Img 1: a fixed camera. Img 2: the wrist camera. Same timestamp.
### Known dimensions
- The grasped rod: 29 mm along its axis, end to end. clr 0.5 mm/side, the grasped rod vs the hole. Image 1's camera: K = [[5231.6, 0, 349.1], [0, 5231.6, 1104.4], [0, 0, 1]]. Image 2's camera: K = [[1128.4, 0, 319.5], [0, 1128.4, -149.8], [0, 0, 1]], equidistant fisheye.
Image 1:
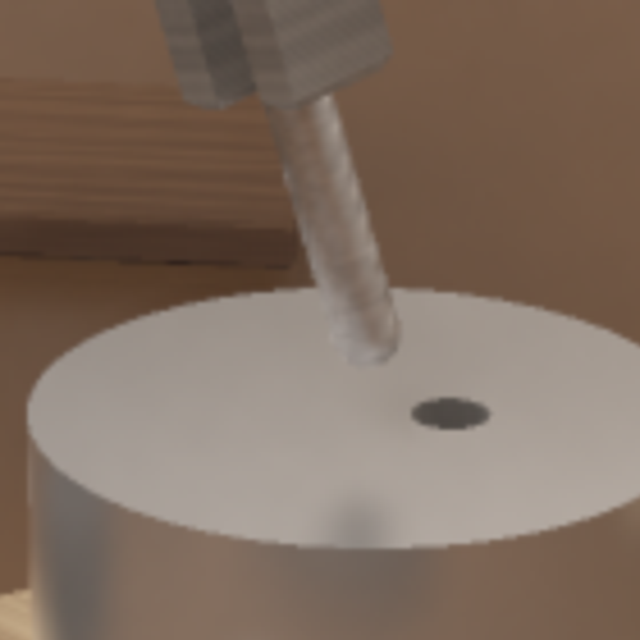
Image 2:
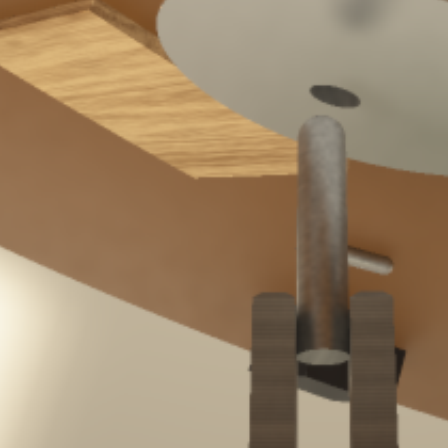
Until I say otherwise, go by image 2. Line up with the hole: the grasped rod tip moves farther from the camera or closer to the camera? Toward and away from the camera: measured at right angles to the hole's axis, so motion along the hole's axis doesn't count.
Farther
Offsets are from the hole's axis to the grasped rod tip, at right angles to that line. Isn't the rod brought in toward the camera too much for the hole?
Yes
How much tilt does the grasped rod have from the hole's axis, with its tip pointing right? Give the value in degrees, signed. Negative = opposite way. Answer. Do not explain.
-14.0
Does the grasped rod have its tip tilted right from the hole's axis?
No
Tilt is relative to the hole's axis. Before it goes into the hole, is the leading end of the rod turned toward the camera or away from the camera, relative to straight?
away
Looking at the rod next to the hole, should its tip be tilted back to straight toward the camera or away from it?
Its tip should be tilted back toward the camera.
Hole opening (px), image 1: [450, 413]
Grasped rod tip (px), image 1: [375, 365]
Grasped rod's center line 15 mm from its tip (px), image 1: [324, 188]
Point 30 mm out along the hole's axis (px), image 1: [458, 58]
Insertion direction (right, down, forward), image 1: [-0.01, 0.87, 0.50]
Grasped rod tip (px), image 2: [321, 118]
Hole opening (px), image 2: [335, 96]
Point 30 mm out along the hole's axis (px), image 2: [269, 325]
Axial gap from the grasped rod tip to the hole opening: 6 mm
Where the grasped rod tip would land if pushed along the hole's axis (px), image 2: [335, 70]
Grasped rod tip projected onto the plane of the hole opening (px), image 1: [374, 438]
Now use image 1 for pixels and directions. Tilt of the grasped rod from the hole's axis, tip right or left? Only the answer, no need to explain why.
Right
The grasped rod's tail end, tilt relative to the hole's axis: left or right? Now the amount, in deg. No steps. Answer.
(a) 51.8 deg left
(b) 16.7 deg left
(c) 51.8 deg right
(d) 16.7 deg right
b
